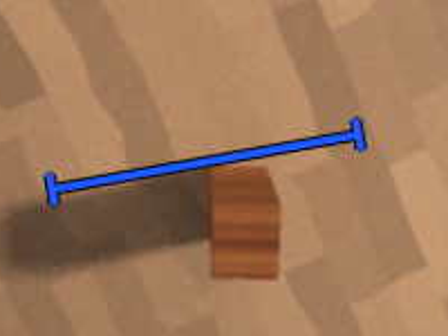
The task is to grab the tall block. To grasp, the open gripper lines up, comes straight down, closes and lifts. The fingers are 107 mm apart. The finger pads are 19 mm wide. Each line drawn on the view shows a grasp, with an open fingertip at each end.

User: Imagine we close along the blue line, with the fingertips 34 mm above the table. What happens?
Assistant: A finger catches its edge, and pushes it aside.
